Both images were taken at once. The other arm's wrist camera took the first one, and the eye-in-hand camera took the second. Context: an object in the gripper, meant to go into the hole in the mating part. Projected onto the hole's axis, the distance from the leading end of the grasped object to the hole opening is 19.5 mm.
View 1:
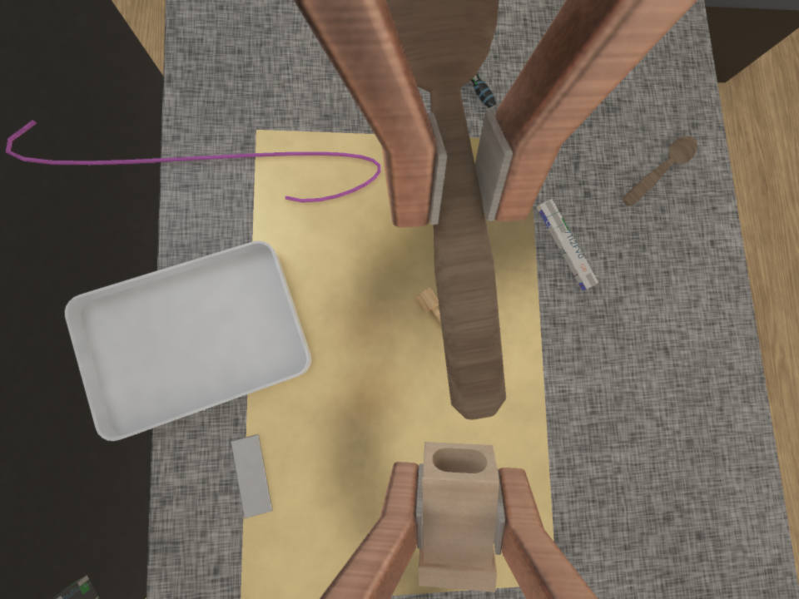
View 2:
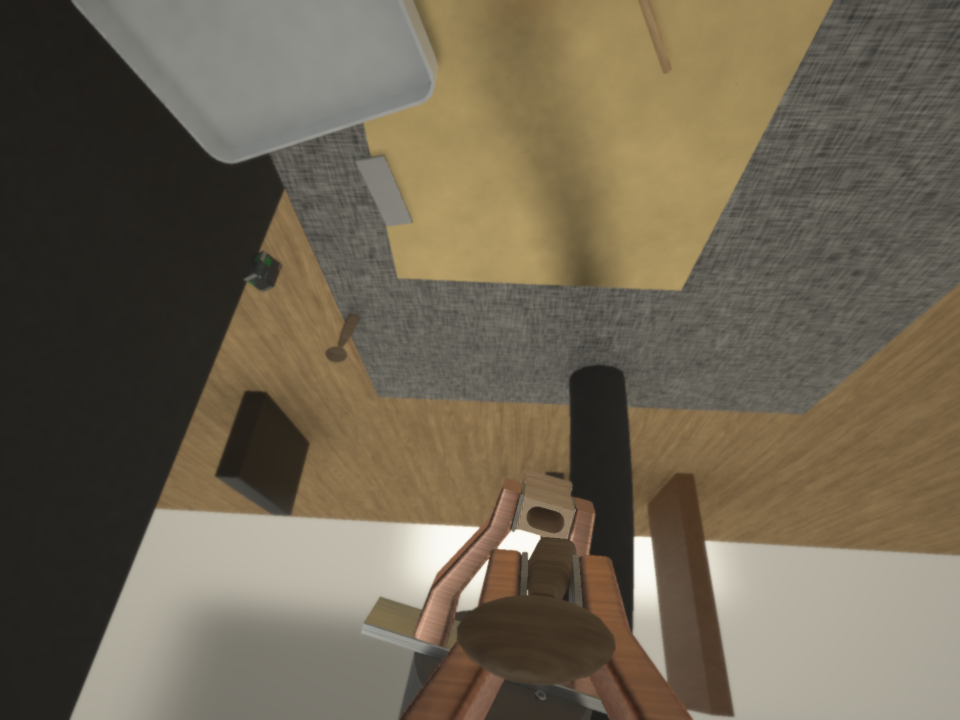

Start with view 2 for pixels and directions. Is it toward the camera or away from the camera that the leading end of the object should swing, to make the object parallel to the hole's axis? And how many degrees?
12.1 deg toward
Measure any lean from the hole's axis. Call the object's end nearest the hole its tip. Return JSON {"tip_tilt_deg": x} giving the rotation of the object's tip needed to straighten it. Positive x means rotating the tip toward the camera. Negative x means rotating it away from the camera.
{"tip_tilt_deg": 12.1}
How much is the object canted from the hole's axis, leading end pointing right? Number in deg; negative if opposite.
3.5
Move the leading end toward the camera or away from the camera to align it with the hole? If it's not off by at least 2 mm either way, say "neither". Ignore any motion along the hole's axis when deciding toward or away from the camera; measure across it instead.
toward
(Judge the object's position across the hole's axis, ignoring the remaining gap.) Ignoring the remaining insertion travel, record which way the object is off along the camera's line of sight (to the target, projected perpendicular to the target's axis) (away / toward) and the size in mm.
Away, 4.5 mm
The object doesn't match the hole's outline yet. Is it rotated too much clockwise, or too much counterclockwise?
It's rotated too much counterclockwise.
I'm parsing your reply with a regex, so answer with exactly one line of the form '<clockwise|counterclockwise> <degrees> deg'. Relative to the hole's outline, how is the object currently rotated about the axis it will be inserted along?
counterclockwise 12.4 deg
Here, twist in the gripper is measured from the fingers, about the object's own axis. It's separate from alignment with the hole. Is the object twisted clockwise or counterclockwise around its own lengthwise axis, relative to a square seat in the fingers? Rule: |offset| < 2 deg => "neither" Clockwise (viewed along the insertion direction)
neither
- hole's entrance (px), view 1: (459, 460)
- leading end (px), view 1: (479, 413)
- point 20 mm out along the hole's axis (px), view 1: (461, 404)
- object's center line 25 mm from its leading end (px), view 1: (470, 323)
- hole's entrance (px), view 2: (545, 519)
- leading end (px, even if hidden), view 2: (556, 547)
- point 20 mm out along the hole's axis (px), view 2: (546, 536)
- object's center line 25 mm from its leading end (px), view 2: (553, 559)
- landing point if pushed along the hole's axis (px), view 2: (554, 530)
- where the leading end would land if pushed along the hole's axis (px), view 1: (476, 469)
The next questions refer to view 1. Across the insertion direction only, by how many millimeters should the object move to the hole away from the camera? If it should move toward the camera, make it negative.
+2.7 mm
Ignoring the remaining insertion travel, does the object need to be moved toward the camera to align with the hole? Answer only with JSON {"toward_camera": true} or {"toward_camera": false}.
{"toward_camera": false}
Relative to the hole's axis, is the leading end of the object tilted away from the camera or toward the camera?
toward
